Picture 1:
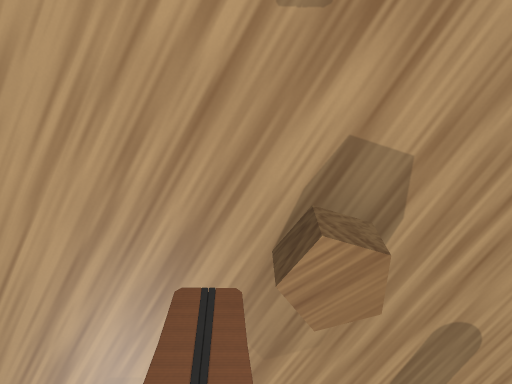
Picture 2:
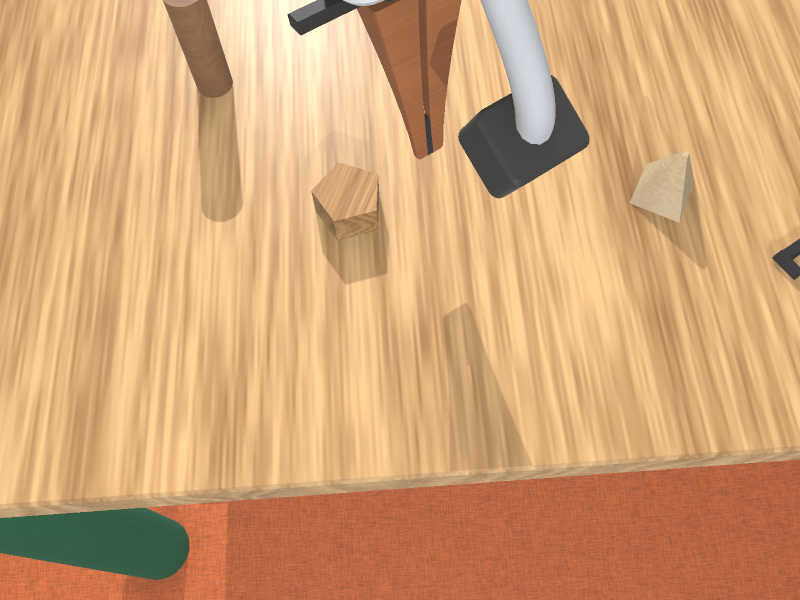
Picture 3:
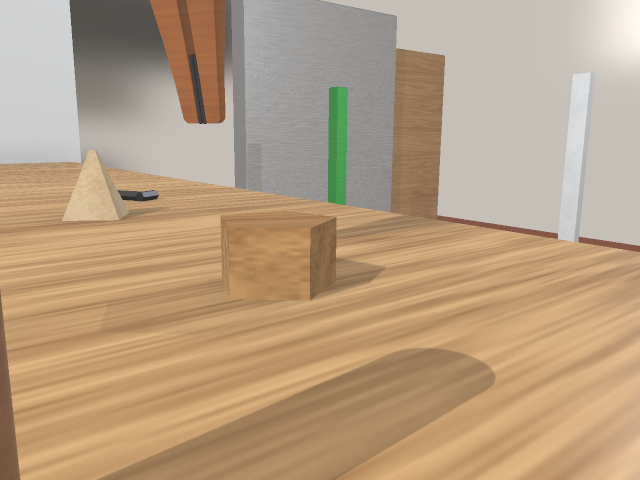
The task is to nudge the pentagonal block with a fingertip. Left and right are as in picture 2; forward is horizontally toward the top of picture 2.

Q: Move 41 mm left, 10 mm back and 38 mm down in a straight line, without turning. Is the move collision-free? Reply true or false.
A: false
